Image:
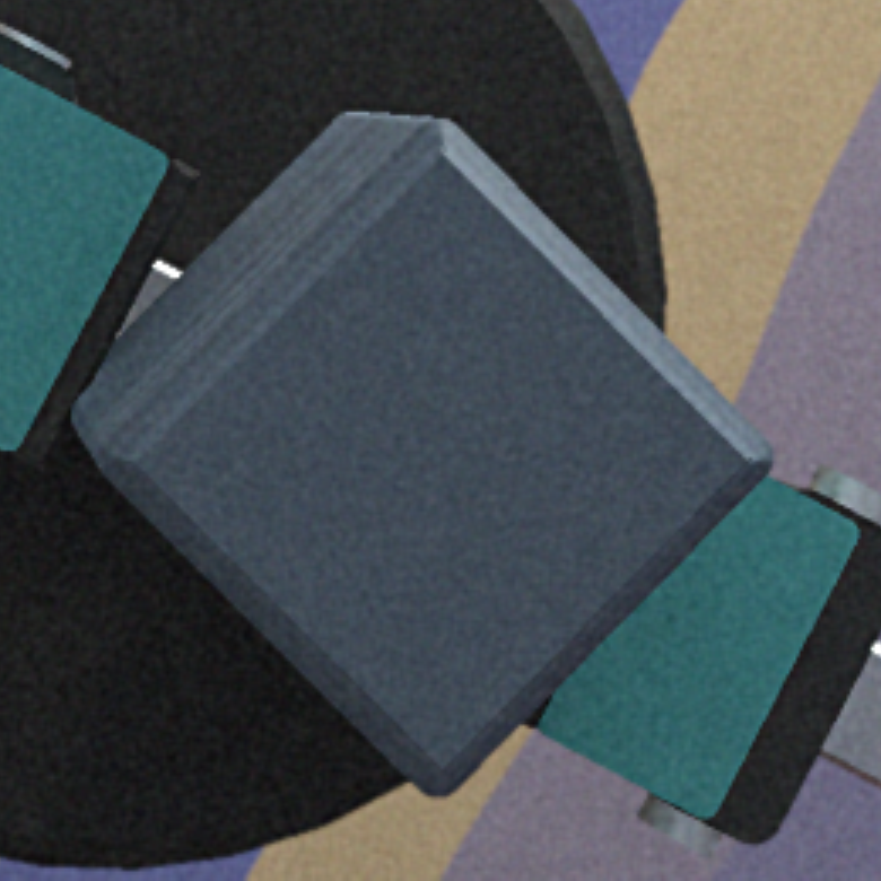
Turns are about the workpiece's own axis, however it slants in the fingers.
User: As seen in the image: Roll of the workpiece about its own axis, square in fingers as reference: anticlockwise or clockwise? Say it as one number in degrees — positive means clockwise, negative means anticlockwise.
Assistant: +17

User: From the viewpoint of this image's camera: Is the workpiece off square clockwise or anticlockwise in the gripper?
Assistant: clockwise

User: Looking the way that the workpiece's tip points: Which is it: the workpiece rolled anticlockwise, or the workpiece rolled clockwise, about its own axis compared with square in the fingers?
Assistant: anticlockwise

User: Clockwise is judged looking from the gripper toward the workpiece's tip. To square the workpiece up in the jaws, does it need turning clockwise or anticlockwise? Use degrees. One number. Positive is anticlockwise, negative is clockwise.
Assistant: -17

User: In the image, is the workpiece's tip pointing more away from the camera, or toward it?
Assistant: toward
